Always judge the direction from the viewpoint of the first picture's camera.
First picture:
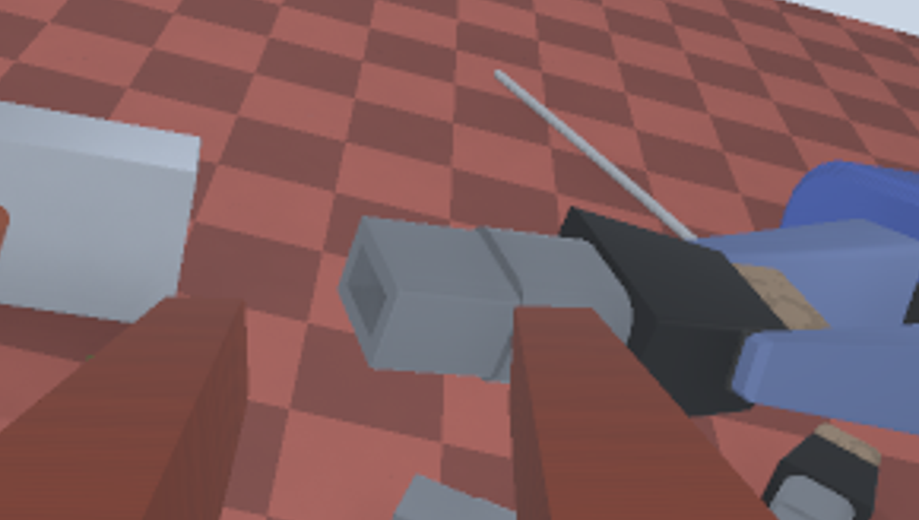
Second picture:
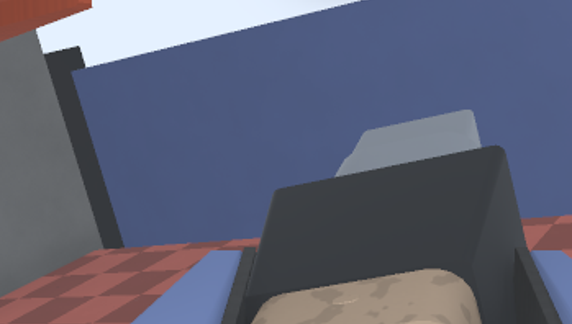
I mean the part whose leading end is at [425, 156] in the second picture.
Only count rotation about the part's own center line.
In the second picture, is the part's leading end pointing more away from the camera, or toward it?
away
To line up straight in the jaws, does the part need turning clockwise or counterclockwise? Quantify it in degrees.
counterclockwise, 15 deg
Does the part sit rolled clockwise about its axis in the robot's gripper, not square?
yes
